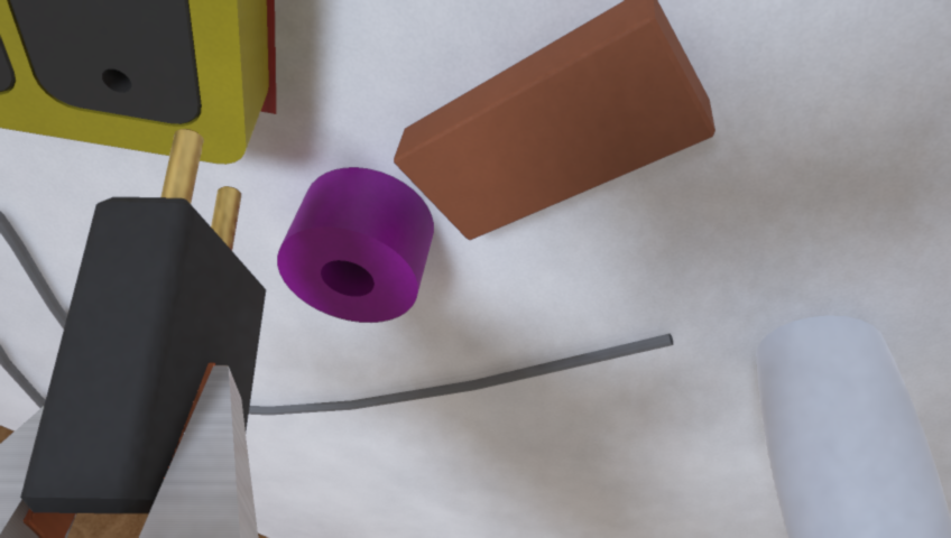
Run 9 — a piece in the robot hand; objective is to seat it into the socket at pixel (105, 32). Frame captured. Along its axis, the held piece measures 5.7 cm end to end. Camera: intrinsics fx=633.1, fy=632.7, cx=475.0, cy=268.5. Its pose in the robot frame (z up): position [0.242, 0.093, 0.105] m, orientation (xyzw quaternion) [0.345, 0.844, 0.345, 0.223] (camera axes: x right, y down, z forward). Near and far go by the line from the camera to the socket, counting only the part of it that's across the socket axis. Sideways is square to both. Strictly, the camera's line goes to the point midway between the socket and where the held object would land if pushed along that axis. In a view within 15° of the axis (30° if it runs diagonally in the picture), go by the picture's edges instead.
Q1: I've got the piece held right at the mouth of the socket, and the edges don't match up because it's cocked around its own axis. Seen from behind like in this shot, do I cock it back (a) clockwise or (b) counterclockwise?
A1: a
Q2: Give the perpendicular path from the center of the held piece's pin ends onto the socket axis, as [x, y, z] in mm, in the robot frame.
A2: [-2.6, -23.3, 2.7]
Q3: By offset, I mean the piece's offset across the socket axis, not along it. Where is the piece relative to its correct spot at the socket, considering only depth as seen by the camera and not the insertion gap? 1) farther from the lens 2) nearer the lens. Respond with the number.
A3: 1
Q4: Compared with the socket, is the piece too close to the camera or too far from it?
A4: Too far
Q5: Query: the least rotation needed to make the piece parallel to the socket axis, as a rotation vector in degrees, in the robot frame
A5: [12, -14, 3]
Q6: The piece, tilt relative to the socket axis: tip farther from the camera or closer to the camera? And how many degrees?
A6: 15.2° closer
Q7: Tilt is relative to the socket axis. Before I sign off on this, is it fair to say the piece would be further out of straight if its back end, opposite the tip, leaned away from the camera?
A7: Yes
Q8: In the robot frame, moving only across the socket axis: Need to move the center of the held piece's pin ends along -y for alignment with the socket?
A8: Yes
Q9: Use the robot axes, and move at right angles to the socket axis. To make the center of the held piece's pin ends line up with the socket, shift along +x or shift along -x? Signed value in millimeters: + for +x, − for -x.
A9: -2.6
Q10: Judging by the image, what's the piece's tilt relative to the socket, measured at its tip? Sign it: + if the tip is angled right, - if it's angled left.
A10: -11.5°
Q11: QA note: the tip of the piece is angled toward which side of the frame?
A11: Left
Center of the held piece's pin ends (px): (211, 164)
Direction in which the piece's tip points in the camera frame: [0.01, -0.93, 0.36]
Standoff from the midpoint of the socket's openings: 13.1 mm
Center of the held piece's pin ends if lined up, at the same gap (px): (73, 77)
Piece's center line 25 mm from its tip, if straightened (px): (166, 273)
